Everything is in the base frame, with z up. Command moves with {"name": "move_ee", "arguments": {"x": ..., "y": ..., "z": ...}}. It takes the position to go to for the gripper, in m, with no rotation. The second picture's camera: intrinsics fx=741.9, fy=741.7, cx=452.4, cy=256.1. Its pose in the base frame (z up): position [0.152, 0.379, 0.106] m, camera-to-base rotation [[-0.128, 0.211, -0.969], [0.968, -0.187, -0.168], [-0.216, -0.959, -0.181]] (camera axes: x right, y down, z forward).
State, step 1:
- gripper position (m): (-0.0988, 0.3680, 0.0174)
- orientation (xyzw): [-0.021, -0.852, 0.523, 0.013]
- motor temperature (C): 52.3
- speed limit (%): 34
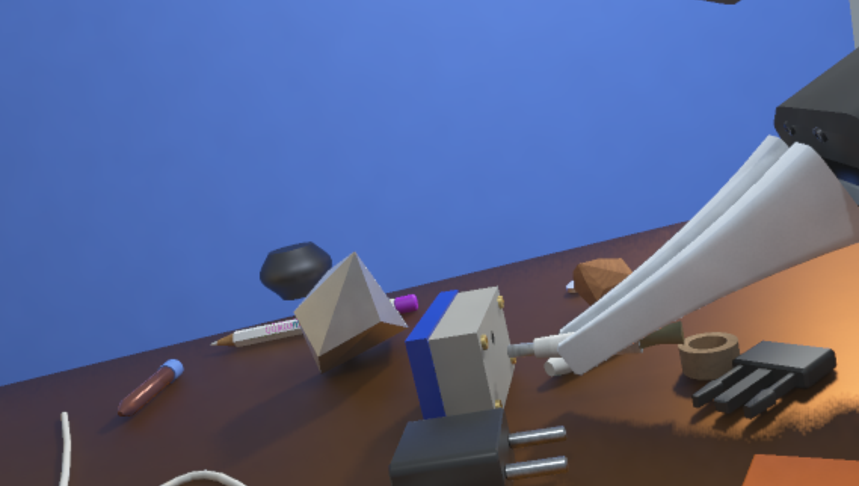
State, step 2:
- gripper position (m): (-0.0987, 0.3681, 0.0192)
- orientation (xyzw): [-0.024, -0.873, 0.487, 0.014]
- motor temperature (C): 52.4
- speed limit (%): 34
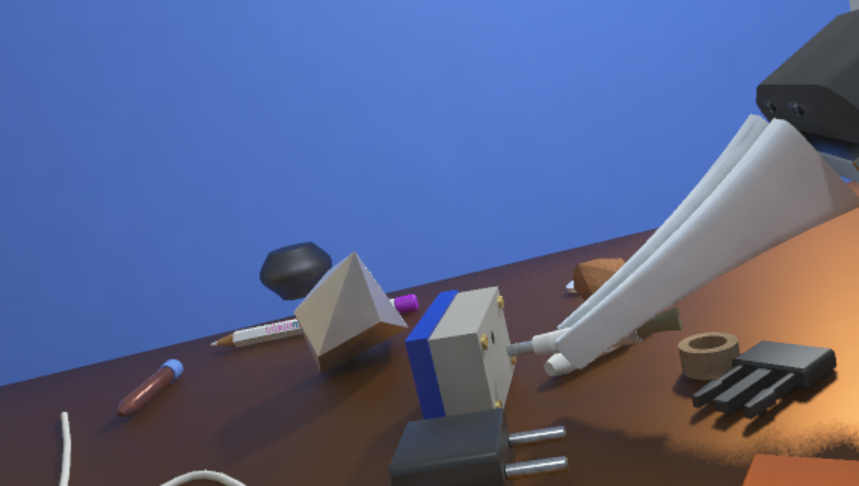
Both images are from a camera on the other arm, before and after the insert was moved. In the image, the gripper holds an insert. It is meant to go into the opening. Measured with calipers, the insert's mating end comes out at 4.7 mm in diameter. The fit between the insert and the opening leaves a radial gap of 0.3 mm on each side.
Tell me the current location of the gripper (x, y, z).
(-0.0987, 0.3681, 0.0192)
